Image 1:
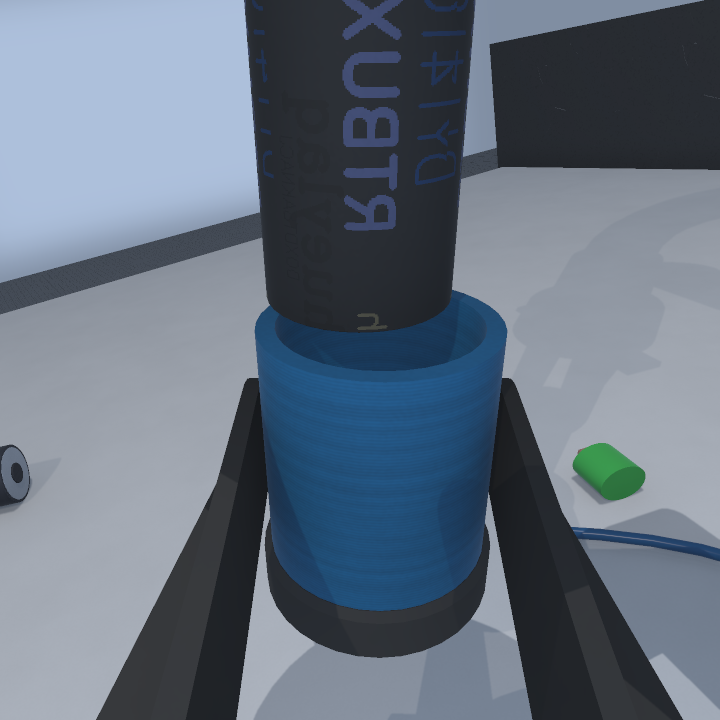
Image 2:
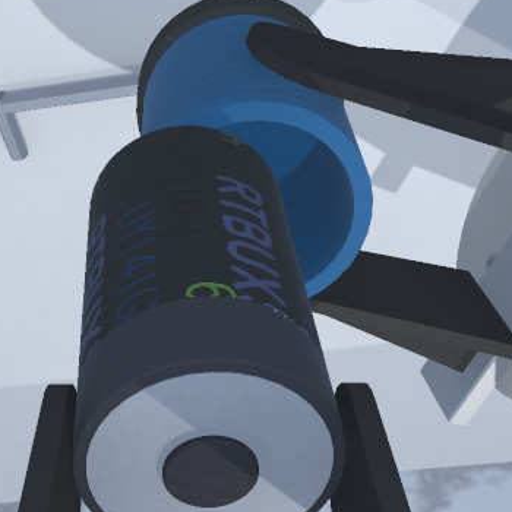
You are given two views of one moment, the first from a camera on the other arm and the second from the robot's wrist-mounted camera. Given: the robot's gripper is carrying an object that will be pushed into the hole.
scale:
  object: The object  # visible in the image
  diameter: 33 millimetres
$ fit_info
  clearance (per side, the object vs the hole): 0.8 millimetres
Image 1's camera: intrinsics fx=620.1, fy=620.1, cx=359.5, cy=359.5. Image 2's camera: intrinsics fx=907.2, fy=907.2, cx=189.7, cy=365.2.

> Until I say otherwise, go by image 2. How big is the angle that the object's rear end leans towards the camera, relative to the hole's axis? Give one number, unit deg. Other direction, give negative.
-1

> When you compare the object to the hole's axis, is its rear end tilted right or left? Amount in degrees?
Right, 2 degrees

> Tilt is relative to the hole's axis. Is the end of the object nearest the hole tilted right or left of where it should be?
left

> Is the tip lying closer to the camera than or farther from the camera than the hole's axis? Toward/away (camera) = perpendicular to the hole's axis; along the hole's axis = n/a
Closer

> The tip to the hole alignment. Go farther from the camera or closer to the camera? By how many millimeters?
Farther, 1.7 mm

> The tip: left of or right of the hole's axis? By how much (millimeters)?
Left, 11.7 mm
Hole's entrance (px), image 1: (380, 321)
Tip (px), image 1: (359, 293)
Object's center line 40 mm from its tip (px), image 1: (359, 44)
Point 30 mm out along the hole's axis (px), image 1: (383, 128)
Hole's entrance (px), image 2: (254, 215)
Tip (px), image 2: (185, 214)
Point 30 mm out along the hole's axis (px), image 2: (267, 315)
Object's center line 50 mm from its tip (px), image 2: (204, 407)
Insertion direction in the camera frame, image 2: [-0.01, -0.62, 0.78]
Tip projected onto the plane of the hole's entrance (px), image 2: (185, 212)
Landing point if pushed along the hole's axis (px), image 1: (359, 296)
